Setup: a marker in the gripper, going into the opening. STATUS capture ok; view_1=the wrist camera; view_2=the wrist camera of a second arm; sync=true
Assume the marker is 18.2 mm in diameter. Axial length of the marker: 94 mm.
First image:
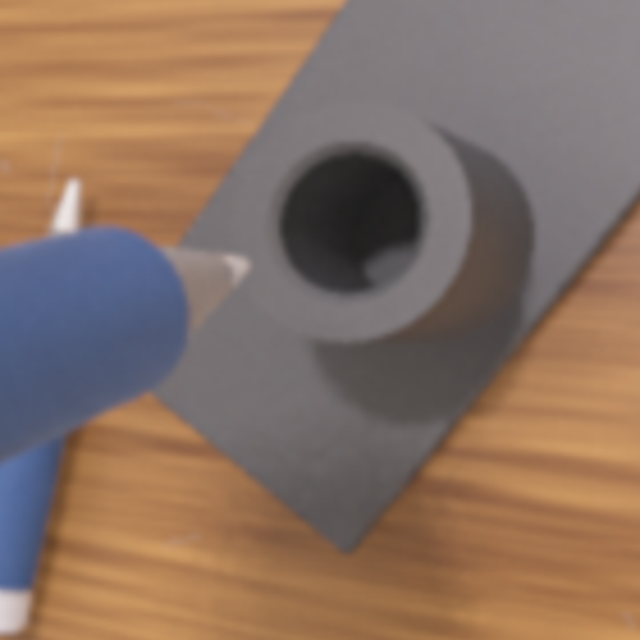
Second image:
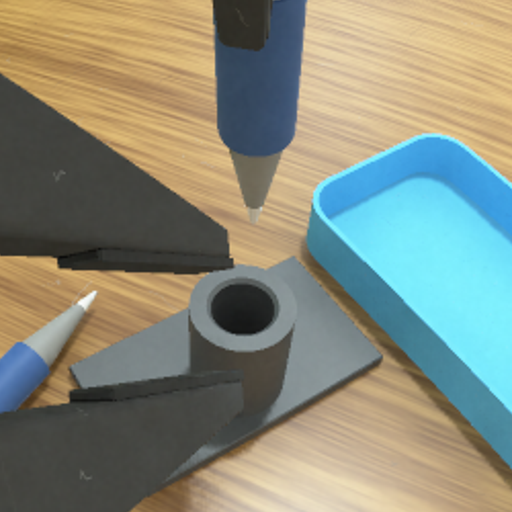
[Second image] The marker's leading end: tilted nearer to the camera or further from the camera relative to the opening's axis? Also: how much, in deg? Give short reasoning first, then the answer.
If it were straight, the marker would be seen about 43° from end-on
It's seen about 34° from end-on
Its rear end leans 43 - 34 = 9° nearer to the camera, so its leading end points further from the camera
=> Further, 9°

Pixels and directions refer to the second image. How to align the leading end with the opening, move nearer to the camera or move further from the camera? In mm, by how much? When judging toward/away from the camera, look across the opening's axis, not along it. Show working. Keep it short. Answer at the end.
The second image: leading end at [253, 221], opening at [242, 306]
The first image: leading end at [241, 266], opening at [345, 222]
Let g be the gap along the axis, d the offset away from the second image's camera, and s the offset to the right in the second image
s ≈ 1.0 mm
In the second image it looks 23.6 mm out along the axis: 0.6 g + 0.8 d = 23.6
In the first image it looks 8.0 mm across the axis (down is positive): -0.86 d - 0.52 s = 8.0
Solving: g = 52.5 mm, d = -9.9 mm
=> Further, 9.9 mm
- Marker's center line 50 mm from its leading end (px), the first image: [61, 330]
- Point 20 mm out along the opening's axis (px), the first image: [301, 212]
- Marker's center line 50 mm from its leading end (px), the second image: [257, 97]
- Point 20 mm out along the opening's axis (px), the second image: [246, 268]
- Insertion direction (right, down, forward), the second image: [0.00, 0.57, 0.82]
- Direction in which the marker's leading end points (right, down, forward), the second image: [0.05, 0.43, 0.90]
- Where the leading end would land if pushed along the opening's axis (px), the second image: [243, 330]
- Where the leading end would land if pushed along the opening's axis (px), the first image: [368, 282]

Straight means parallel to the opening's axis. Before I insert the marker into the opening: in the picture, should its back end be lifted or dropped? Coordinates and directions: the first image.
Lifted

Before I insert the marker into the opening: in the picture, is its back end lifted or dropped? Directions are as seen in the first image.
Dropped
